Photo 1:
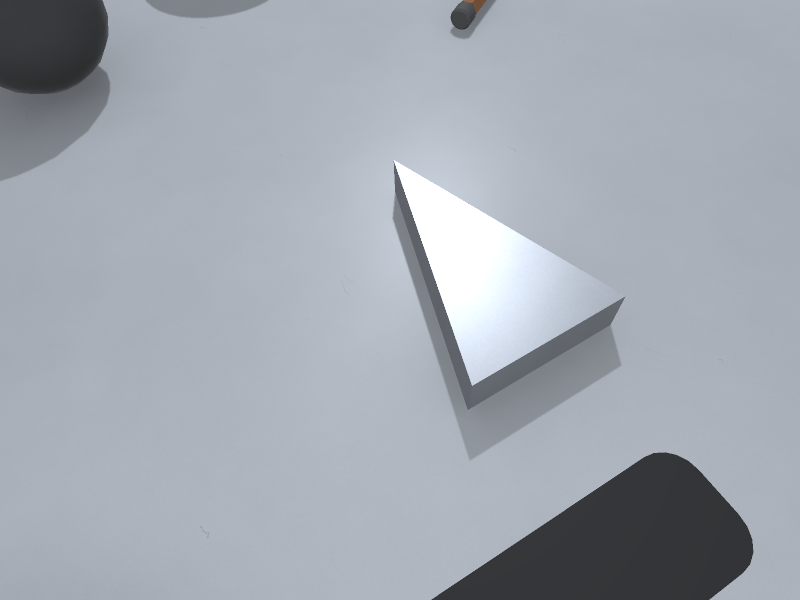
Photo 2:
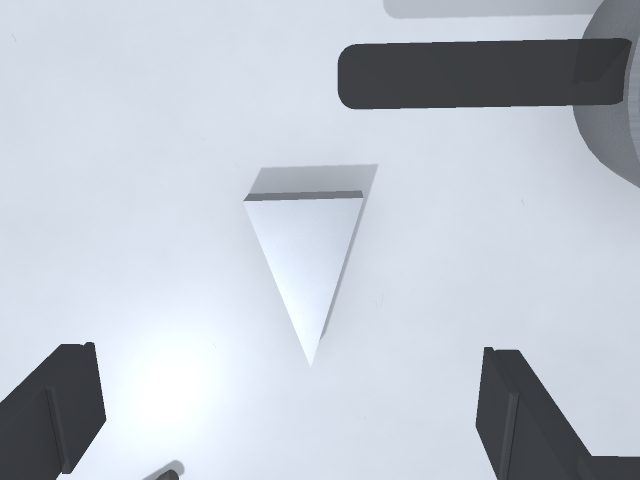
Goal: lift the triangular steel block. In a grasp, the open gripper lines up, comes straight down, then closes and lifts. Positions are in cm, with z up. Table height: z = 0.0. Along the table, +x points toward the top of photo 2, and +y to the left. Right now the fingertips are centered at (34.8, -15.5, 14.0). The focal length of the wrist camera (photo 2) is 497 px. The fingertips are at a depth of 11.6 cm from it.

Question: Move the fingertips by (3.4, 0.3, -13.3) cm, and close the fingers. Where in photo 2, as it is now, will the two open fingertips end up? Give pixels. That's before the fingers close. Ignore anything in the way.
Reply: (210, 155) and (399, 155)

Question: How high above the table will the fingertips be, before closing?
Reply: 0.8 cm

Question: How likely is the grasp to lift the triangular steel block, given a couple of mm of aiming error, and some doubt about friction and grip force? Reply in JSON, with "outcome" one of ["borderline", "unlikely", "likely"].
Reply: {"outcome": "unlikely"}
